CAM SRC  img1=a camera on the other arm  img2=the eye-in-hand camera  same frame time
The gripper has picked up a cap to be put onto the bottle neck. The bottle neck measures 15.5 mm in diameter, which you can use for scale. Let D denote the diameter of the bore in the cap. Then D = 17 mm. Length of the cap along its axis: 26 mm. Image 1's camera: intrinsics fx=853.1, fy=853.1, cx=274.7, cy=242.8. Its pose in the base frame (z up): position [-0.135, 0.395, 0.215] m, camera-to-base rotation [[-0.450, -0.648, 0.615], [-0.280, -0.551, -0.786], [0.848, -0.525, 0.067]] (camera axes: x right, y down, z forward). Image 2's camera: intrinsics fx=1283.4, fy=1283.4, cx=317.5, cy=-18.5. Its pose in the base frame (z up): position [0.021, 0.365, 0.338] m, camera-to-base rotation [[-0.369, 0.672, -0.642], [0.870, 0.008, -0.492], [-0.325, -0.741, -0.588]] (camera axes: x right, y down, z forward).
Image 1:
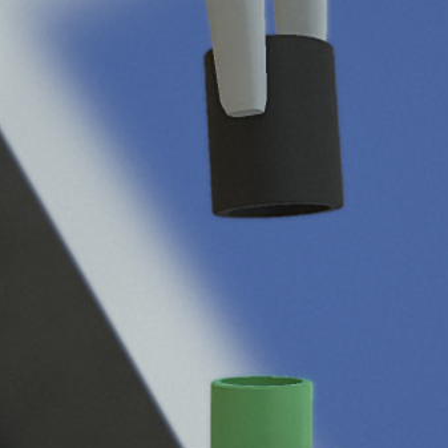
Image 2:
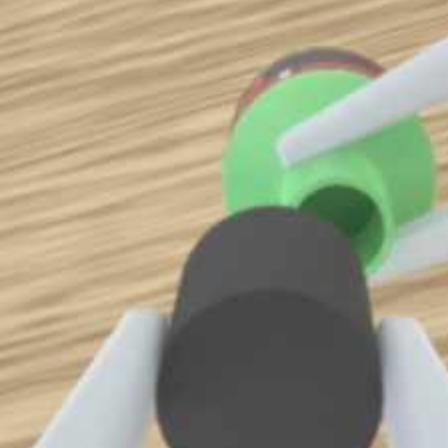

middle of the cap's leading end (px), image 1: (278, 211)
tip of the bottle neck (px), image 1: (261, 380)
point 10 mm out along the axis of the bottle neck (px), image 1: (261, 314)
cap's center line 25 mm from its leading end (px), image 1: (269, 60)
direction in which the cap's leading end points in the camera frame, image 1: [0.06, 1.00, -0.07]
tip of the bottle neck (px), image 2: (337, 230)
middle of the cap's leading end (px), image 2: (273, 295)
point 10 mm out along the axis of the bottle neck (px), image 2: (340, 251)
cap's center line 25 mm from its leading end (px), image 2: (269, 394)
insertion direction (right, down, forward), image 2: [-0.02, -0.06, 1.00]
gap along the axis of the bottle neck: 2.65 cm
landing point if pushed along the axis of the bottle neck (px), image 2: (275, 234)
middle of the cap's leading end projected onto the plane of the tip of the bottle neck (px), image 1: (277, 375)
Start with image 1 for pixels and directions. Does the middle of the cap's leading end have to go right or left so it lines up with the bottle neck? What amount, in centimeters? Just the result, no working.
left, 0.26 cm
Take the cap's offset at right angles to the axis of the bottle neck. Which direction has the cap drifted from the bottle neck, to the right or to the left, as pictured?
It has drifted to the right.
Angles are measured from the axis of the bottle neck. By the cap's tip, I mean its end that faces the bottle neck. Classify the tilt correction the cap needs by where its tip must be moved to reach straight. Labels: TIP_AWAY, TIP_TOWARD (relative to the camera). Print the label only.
TIP_AWAY
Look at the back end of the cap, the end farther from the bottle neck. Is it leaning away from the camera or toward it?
Away
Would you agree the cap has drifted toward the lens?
No
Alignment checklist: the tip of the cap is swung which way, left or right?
right
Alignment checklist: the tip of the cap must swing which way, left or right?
left
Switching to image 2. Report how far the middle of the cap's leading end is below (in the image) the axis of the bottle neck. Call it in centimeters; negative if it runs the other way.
0.05
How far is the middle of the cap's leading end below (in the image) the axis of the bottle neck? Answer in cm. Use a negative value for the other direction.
0.05
